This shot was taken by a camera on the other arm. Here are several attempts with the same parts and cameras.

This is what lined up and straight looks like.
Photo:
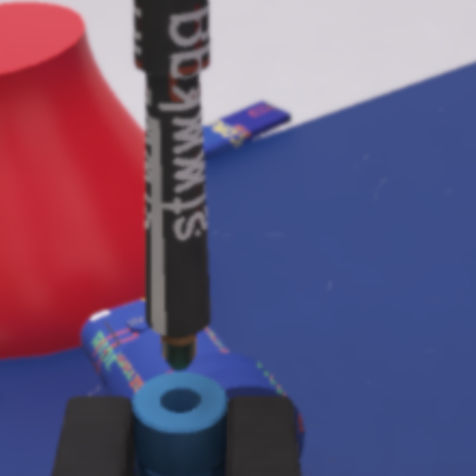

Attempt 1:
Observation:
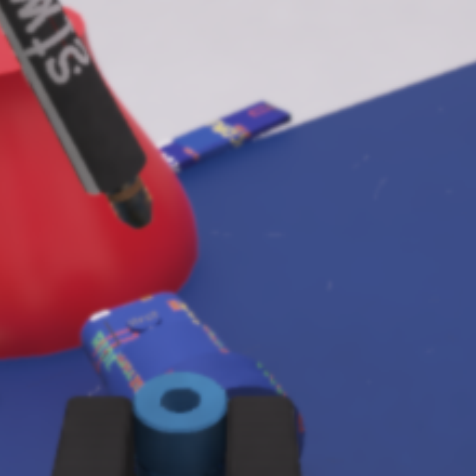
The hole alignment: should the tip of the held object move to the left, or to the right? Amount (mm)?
4 mm right
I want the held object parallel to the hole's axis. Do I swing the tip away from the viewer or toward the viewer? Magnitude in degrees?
0 degrees
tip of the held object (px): x=142, y=222
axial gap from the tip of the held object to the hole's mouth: 25 mm

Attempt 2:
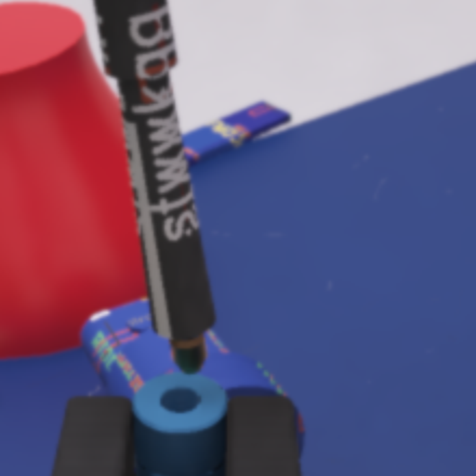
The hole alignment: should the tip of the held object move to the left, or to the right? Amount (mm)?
2 mm left
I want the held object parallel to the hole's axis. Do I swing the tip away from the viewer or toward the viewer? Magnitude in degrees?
3 degrees away
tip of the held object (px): x=191, y=369
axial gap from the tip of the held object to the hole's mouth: 5 mm

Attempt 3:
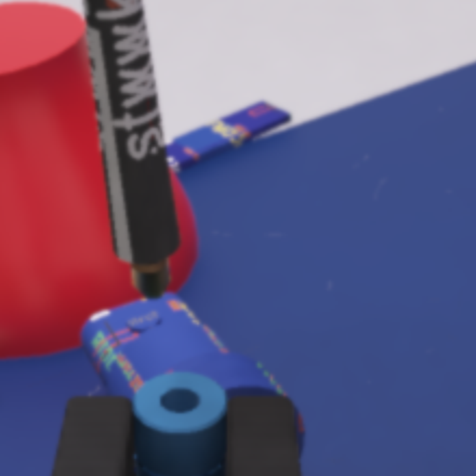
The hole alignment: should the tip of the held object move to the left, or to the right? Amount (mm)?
3 mm right
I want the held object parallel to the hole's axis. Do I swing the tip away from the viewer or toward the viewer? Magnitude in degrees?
2 degrees toward
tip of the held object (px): x=153, y=293
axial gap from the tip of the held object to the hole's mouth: 16 mm

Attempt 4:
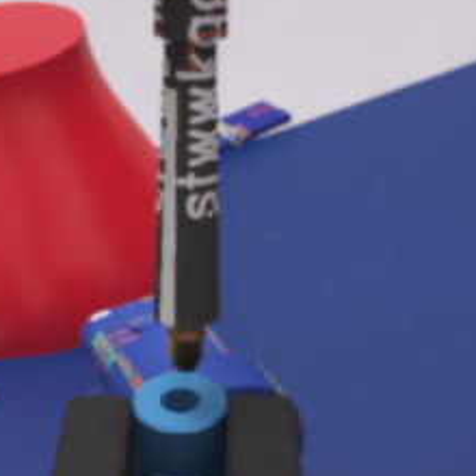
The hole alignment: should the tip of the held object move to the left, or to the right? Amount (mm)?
1 mm left
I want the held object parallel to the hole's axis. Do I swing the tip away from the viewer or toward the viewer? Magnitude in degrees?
12 degrees away
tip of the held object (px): x=185, y=368
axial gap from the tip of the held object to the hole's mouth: 8 mm

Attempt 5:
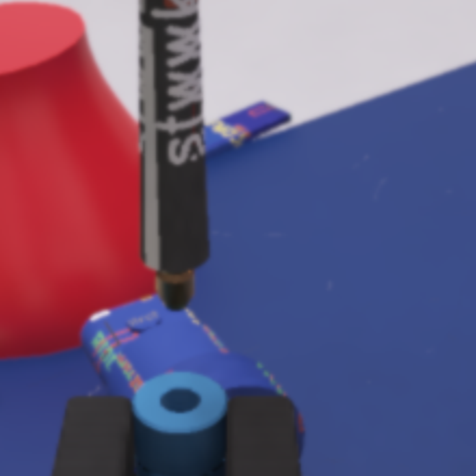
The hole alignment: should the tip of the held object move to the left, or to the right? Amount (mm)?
0 mm
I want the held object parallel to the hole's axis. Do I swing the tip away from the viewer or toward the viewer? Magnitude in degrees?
0 degrees
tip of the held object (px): x=176, y=305
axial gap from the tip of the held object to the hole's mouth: 16 mm

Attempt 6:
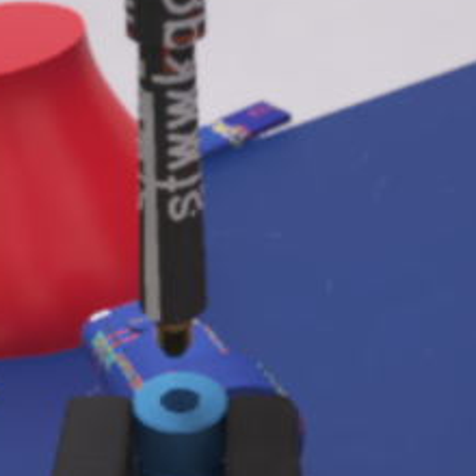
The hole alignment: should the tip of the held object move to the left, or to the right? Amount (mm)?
1 mm right
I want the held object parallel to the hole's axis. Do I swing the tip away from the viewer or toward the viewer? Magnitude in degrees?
0 degrees
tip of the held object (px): x=174, y=352
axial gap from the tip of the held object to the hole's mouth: 10 mm

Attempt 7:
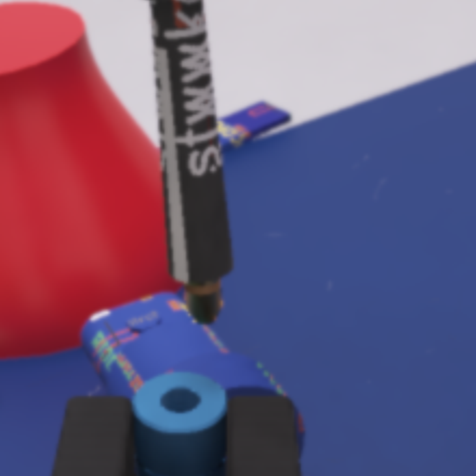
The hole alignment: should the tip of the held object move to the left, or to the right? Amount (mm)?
3 mm left
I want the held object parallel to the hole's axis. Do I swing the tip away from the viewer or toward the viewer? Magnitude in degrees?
7 degrees away
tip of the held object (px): x=205, y=320
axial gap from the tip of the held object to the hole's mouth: 11 mm
